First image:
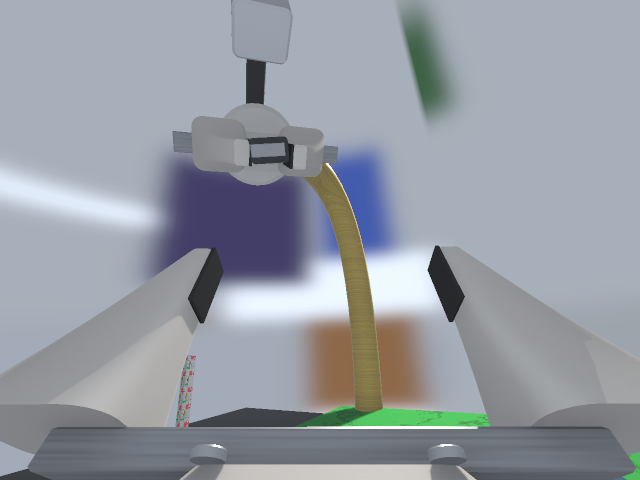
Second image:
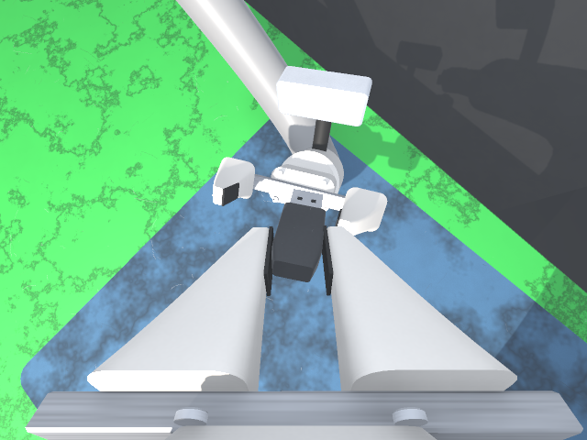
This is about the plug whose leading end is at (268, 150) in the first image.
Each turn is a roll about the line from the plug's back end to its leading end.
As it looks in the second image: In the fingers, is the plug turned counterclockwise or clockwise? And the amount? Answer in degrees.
Clockwise, 8 deg
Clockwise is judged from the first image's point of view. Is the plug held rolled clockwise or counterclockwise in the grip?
Counterclockwise
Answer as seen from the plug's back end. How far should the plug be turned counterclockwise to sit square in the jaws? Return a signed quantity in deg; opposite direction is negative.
8
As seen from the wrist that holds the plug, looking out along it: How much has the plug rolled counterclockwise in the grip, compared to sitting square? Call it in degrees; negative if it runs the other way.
-8
